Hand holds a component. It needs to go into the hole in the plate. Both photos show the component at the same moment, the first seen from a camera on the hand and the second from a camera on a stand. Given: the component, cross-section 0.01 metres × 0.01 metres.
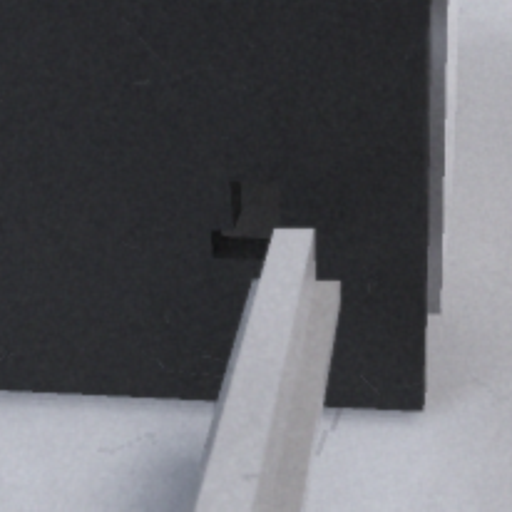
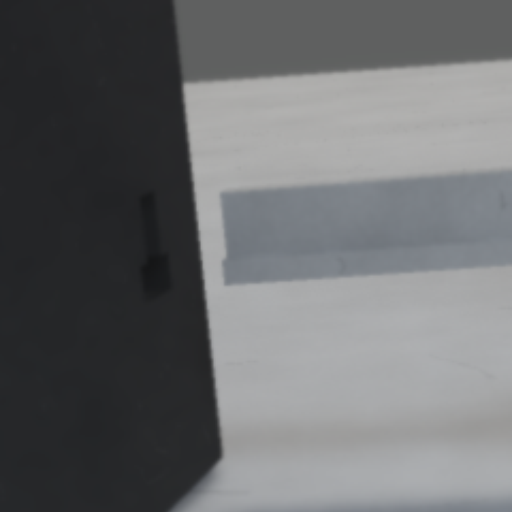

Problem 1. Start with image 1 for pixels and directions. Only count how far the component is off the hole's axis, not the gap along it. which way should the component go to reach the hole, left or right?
left

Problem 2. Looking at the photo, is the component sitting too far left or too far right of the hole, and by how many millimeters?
Too far right, 6.0 mm

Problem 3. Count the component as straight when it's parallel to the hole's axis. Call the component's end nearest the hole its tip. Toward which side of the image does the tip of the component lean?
Left

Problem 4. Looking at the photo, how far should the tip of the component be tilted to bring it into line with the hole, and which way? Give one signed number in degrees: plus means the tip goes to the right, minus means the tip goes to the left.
2°

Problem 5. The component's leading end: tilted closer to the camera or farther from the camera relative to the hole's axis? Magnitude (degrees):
Farther, 1°

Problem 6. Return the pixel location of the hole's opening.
(256, 221)

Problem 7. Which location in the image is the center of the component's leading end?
(295, 264)

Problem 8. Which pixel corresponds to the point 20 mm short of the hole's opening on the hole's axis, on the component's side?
(209, 347)

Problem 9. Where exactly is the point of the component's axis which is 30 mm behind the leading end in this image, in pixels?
(239, 504)

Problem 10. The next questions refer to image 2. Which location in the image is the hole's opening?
(152, 245)

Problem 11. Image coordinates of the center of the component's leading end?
(228, 234)

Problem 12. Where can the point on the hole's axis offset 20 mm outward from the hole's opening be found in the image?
(329, 233)

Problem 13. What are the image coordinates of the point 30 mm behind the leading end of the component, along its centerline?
(492, 215)

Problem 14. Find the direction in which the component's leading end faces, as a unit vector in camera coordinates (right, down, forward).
[-0.99, 0.05, 0.13]

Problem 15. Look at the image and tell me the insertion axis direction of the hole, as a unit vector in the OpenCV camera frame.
[-0.98, 0.04, 0.17]

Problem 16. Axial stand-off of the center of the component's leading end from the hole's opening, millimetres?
7.1 mm

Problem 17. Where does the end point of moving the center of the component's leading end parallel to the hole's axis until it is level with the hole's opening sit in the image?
(167, 238)

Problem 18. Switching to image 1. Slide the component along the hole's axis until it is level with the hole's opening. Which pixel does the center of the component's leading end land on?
(307, 225)

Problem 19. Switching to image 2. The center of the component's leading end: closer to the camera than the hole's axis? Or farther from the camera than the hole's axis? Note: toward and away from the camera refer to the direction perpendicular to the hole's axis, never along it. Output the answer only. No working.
Farther
